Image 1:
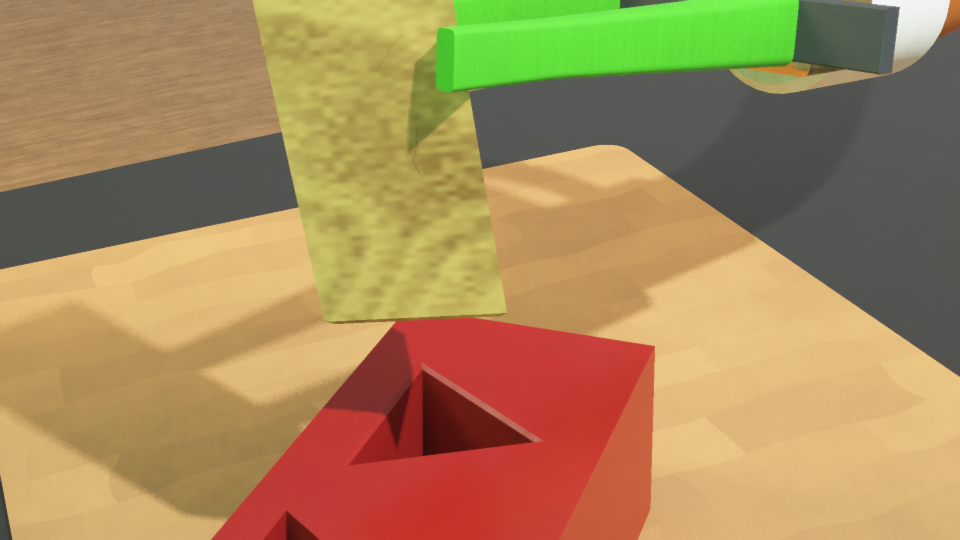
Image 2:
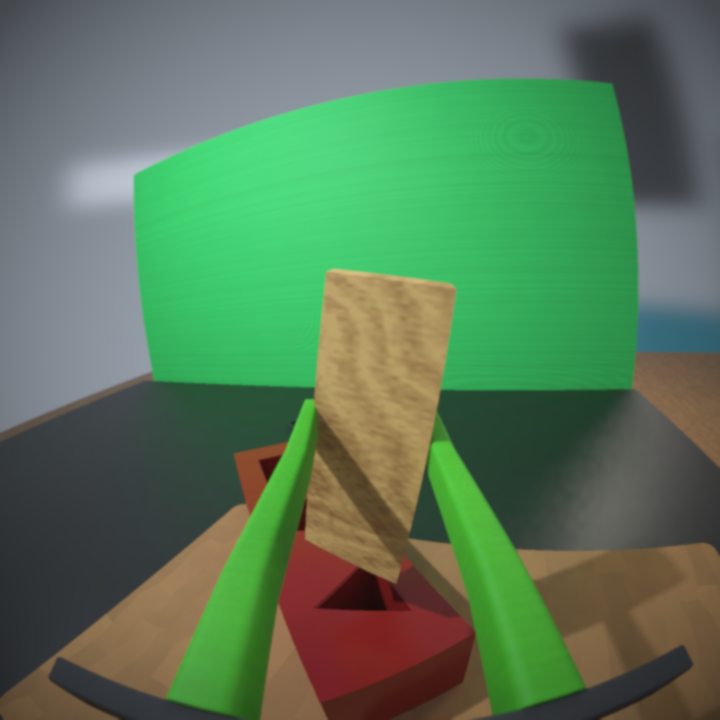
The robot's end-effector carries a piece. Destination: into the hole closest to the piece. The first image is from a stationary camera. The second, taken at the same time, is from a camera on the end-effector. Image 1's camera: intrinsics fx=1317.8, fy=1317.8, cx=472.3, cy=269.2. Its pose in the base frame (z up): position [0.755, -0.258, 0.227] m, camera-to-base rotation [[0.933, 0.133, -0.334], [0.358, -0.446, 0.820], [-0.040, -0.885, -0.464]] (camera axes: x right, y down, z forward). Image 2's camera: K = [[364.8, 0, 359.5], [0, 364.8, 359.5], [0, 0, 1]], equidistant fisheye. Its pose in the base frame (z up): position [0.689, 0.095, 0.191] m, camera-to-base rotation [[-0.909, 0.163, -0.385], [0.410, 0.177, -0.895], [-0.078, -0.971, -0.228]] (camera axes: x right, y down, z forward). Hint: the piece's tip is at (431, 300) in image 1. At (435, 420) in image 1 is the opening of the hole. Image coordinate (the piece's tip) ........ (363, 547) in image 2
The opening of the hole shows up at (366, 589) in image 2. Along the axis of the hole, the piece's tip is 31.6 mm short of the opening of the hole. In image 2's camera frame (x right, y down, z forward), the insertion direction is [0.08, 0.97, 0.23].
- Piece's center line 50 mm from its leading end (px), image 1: (390, 87)
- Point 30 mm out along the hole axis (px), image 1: (428, 311)
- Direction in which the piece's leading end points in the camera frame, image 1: [0.17, 0.93, 0.33]
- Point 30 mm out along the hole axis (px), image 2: (361, 546)
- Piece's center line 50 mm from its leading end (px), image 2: (379, 447)
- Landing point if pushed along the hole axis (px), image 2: (368, 593)
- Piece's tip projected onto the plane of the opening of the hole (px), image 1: (438, 415)
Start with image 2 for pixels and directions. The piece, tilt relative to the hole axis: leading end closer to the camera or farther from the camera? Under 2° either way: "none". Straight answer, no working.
none
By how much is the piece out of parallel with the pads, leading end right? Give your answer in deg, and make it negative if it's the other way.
-7
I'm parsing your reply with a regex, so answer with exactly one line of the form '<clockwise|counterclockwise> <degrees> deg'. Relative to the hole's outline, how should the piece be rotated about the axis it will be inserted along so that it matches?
counterclockwise 25 deg
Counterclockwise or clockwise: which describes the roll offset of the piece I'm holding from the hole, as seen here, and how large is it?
Clockwise, 25°.
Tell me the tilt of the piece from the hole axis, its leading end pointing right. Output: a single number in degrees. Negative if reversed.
-11
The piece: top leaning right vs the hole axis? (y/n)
Yes
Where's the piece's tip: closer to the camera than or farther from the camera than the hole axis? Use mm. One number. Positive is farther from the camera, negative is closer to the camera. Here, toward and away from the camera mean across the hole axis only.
-2.2
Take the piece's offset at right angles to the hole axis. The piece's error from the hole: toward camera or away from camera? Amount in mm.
Toward camera, 2.2 mm.
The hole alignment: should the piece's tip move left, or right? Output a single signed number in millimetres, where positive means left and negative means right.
0.7
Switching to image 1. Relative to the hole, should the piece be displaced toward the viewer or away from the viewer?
Toward the viewer
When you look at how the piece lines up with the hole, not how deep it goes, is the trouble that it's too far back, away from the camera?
Yes
